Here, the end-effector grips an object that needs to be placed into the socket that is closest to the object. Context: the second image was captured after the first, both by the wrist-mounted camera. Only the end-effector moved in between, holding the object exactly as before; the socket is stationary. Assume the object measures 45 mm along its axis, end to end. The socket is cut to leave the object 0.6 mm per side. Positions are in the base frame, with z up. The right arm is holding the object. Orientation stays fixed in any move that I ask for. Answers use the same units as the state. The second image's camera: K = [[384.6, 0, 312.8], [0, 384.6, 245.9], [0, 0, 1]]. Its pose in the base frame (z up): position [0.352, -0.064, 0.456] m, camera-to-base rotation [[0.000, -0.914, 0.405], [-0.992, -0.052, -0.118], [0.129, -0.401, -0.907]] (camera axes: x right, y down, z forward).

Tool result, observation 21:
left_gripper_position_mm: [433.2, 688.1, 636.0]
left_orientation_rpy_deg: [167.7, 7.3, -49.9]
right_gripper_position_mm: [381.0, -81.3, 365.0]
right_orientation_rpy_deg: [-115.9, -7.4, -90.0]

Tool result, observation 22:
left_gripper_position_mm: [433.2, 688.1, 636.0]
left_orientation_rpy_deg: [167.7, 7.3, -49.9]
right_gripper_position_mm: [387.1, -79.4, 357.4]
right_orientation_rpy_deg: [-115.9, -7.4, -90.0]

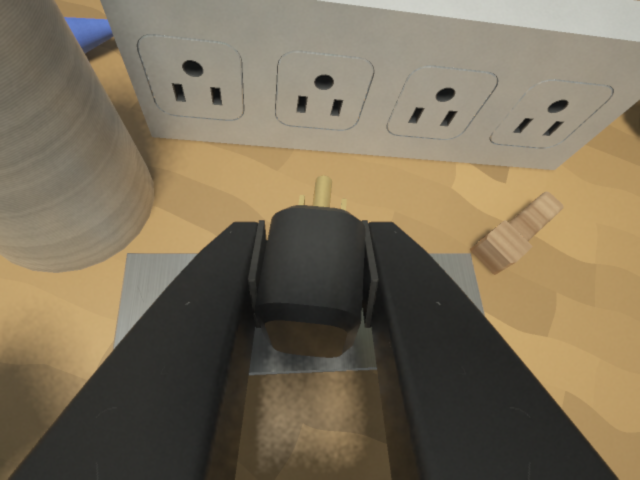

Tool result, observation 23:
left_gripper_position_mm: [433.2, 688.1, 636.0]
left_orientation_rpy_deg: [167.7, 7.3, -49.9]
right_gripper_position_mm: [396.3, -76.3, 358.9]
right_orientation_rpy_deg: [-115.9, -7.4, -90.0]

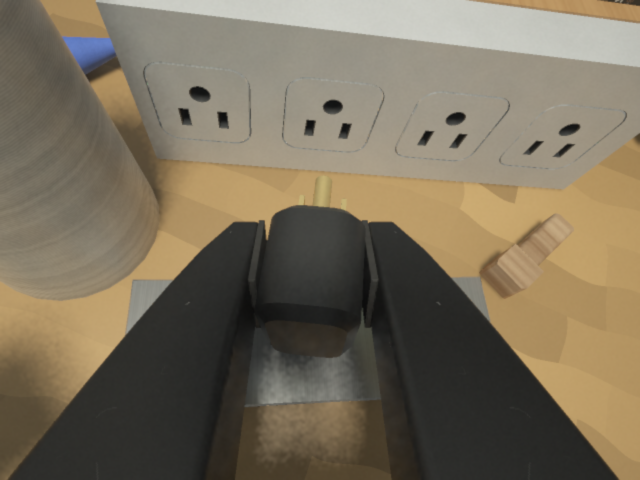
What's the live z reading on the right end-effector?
358.9 mm
